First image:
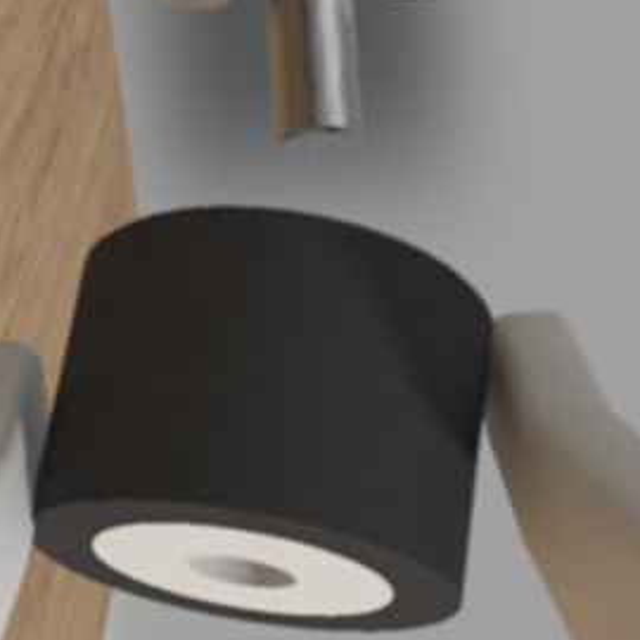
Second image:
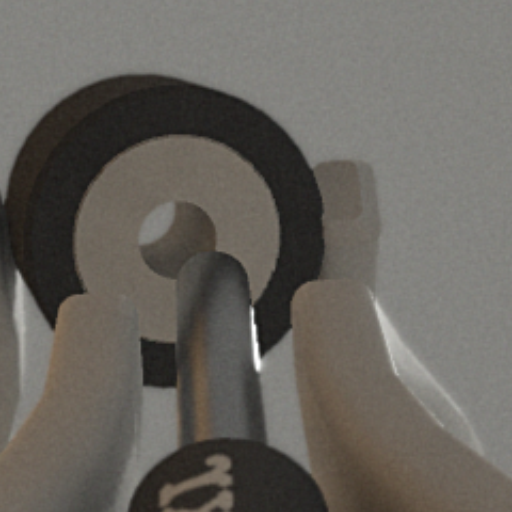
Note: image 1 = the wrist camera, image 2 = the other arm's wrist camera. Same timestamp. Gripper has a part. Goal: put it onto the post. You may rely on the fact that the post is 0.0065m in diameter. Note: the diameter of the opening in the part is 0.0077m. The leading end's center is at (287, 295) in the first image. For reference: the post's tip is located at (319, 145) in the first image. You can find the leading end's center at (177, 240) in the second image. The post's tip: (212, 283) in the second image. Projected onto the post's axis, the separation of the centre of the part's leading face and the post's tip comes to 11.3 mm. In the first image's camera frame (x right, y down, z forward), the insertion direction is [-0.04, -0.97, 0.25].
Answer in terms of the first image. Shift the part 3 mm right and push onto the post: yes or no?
No. Swing the part's back end 12° right and 10° to the far side, pivoting on its leading end. Then make that move, and push it straight on.
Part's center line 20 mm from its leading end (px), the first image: (243, 561)
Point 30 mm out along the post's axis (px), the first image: (347, 551)
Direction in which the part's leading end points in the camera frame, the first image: [0.18, -0.90, 0.39]
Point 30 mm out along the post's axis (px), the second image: (206, 180)
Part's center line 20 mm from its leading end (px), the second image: (141, 210)
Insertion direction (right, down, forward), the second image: [-0.05, 0.34, -0.94]
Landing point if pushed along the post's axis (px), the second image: (178, 283)
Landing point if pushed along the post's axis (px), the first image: (277, 149)
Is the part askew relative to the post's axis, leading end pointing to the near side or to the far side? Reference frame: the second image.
Near side
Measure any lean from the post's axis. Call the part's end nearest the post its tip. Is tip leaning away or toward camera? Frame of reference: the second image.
toward
